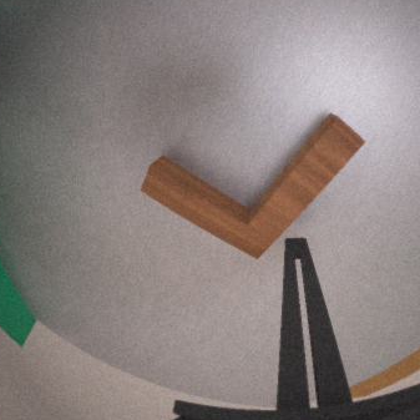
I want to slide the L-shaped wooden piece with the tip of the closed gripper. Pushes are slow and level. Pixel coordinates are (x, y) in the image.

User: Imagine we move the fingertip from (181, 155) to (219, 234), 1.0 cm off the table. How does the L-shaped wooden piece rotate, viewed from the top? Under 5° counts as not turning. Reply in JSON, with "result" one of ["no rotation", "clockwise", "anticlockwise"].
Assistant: {"result": "anticlockwise"}
